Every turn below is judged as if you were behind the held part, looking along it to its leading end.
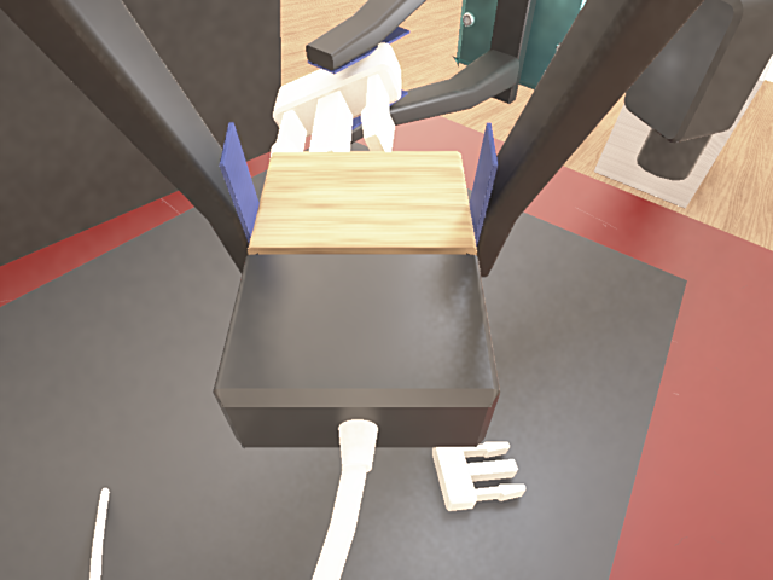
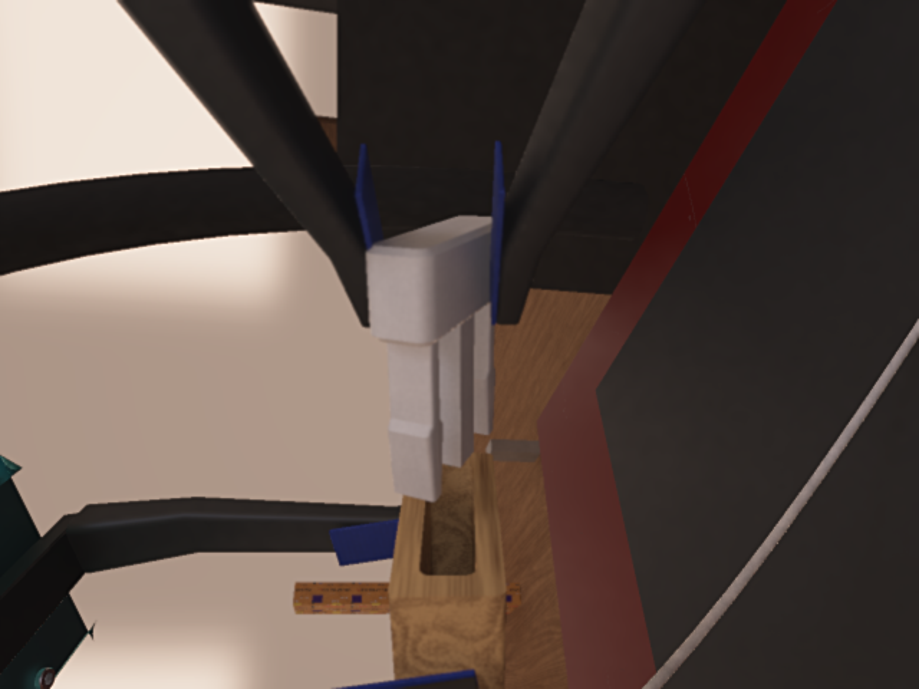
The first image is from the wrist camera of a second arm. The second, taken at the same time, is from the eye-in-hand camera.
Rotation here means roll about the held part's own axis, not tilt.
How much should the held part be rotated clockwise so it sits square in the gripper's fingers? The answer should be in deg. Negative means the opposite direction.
-23
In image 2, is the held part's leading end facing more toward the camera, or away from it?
Away
